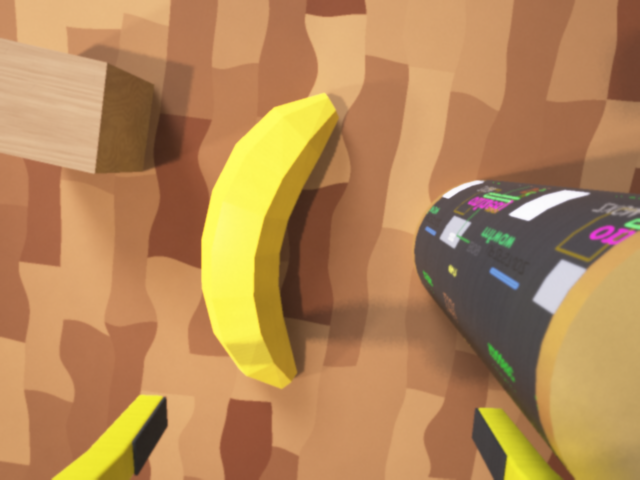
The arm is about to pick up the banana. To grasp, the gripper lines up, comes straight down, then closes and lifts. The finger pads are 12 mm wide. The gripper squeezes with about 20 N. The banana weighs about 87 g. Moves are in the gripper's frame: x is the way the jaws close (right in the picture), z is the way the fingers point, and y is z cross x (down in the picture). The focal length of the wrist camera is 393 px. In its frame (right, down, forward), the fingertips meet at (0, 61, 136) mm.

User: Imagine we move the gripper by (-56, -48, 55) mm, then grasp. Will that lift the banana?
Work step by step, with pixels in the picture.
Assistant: Open fingertips: (91, 240) and (319, 247)
Their height above the table: 12 mm
Way in: clear.
The fingers overlap it by 19 mm from their tips.
Width at the pads: 35 mm
Once gripped, the pads press on it head-on.
Weight: about 87 g
Center of mass: (256, 247), 7 mm horizontally from the middle of where it's gripped
The pads can hold that.
Answer: Yes.
